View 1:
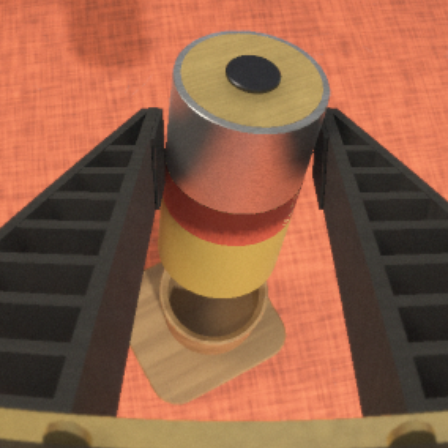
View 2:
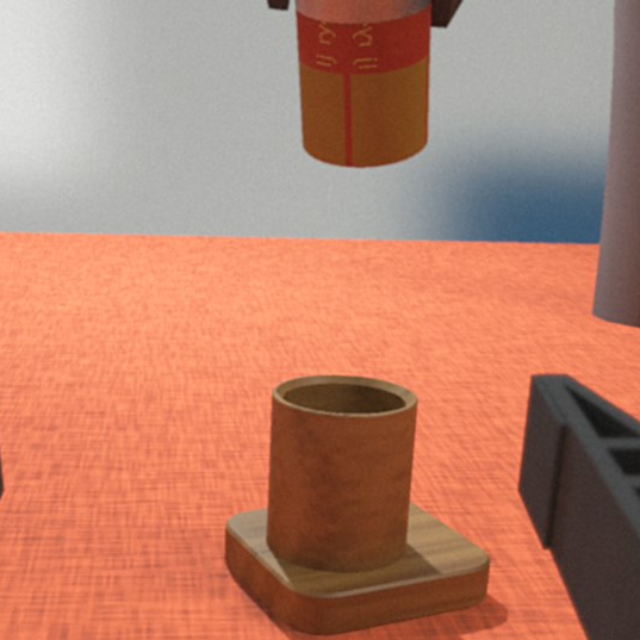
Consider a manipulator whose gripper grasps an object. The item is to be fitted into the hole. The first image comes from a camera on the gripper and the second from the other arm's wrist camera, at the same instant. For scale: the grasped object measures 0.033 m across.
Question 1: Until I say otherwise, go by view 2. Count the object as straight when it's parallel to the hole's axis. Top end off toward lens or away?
toward

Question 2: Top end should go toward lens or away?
away

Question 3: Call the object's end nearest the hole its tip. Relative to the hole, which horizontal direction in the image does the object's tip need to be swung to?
Left

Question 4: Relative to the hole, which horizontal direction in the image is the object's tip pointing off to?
Right

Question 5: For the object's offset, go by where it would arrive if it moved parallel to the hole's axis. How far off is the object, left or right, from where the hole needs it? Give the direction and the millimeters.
1 mm right
